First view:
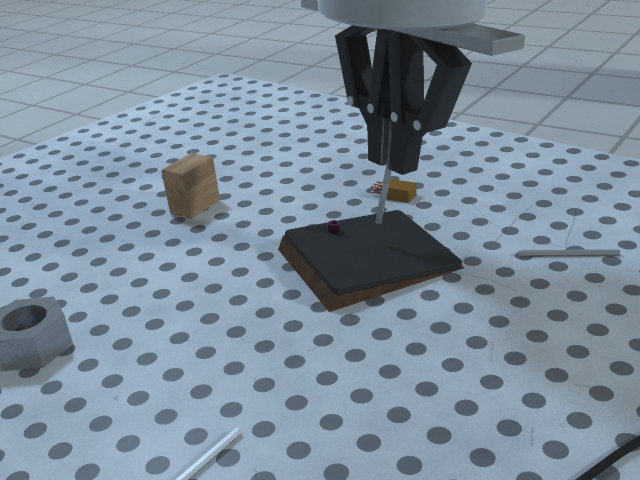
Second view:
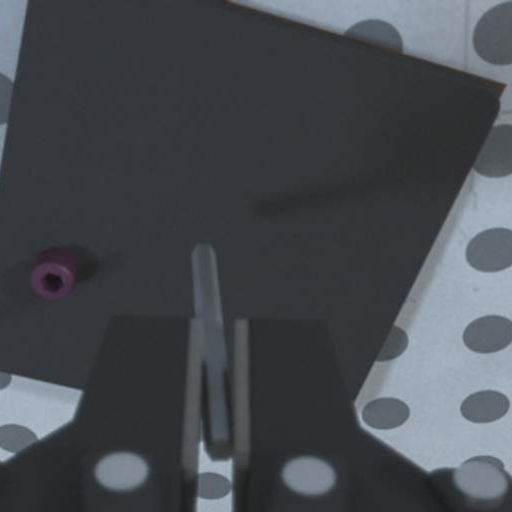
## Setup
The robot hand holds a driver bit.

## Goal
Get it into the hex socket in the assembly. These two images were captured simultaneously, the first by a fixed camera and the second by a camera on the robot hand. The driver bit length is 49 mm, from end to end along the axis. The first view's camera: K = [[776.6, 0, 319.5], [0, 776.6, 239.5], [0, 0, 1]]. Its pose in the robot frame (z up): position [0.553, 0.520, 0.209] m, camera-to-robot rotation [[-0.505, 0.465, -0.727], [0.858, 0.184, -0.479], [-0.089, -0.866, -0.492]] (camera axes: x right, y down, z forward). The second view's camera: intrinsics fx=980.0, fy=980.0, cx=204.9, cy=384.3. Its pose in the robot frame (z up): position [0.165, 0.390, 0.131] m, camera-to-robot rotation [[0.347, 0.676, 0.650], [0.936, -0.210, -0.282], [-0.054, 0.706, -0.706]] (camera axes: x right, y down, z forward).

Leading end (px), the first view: (378, 223)
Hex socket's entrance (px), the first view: (334, 222)
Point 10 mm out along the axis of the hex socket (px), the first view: (334, 205)
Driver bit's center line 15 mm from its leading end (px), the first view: (383, 196)
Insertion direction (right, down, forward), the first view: [-0.01, 0.89, 0.46]
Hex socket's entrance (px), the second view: (52, 283)
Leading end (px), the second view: (203, 252)
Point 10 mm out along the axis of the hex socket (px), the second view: (42, 320)
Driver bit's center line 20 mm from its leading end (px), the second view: (208, 318)
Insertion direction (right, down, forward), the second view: [0.02, -0.63, 0.78]
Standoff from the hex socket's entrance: 5.9 mm
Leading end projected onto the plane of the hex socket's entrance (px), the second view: (204, 231)
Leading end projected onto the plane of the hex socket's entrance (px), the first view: (377, 233)

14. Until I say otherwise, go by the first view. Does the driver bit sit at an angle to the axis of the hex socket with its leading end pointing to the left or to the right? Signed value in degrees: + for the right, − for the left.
-7

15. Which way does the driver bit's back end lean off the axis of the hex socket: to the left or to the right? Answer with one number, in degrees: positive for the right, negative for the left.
7

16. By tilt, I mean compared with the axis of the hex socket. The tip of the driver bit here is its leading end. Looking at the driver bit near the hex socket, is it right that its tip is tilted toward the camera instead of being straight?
Yes

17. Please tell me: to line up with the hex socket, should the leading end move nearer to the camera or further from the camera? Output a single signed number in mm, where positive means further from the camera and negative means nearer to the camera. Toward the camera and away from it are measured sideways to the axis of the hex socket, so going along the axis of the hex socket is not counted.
11.1

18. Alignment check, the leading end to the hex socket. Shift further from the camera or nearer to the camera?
Further

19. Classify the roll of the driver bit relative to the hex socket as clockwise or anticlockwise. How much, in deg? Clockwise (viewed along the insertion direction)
15 degrees anticlockwise

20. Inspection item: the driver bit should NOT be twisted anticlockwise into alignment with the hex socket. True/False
True
